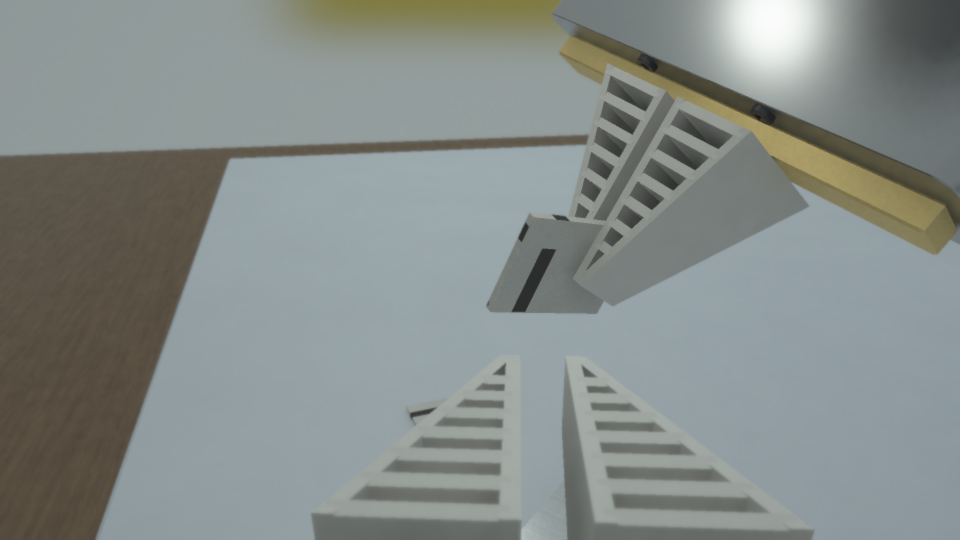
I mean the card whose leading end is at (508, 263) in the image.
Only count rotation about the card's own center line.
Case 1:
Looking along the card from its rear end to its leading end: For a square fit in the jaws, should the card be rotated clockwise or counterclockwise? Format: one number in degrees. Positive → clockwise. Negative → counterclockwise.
6
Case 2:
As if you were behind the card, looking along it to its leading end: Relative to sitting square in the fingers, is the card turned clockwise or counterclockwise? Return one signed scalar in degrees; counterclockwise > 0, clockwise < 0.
6
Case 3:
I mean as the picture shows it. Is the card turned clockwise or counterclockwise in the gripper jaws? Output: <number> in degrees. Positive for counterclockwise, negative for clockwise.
-6
